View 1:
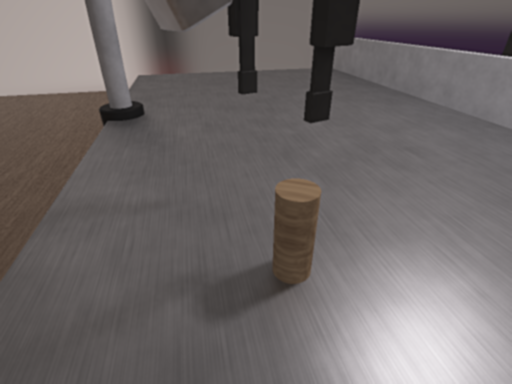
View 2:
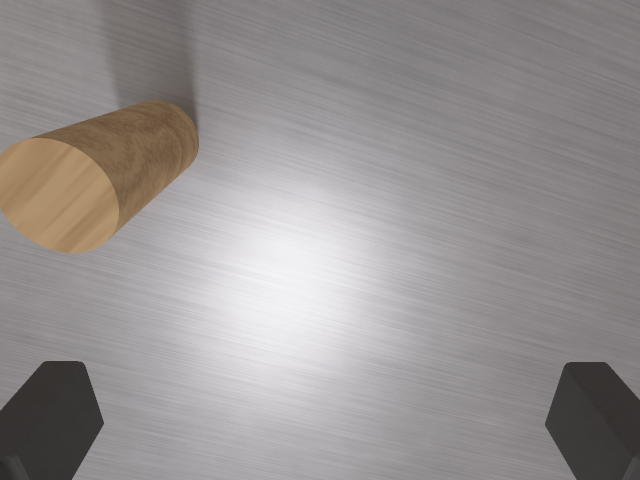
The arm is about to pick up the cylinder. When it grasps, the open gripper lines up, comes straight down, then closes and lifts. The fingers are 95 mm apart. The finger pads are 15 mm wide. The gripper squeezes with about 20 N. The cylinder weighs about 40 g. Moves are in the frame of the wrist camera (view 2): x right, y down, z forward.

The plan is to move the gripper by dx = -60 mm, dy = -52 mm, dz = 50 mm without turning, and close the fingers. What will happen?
It's held firmly, and lifts cleanly.

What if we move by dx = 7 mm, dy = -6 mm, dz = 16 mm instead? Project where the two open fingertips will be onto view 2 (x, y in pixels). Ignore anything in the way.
[157, 347] and [542, 347]

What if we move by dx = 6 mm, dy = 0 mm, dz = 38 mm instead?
[185, 346] and [500, 346]

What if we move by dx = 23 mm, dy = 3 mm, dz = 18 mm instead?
[225, 380] and [603, 381]
